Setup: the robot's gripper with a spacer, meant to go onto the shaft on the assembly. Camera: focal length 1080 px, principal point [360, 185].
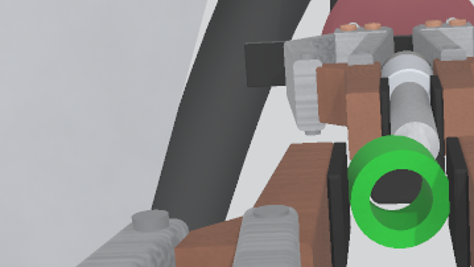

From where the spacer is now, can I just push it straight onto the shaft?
Not yet. Swing the spacer's rear end 6 deg left, pivoting on its leading end. Shift the spacer 4.9 mm right. Then push it straight on.
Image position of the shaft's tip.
[415, 147]
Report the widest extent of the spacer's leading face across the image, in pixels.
95
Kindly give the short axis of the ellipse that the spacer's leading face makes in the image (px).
91
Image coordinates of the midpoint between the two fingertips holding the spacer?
[397, 183]
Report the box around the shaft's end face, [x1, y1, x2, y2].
[400, 133, 430, 162]
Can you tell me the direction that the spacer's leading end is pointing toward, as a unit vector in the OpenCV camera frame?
[-0.08, -0.24, 0.97]
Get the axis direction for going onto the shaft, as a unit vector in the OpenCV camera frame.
[0.02, -0.24, 0.97]
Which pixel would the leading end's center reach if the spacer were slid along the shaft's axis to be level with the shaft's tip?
[391, 147]
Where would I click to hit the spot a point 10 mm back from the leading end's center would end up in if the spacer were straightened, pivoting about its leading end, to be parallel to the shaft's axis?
[393, 195]
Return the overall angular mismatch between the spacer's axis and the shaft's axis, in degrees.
6
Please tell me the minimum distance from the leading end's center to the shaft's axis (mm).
4.9
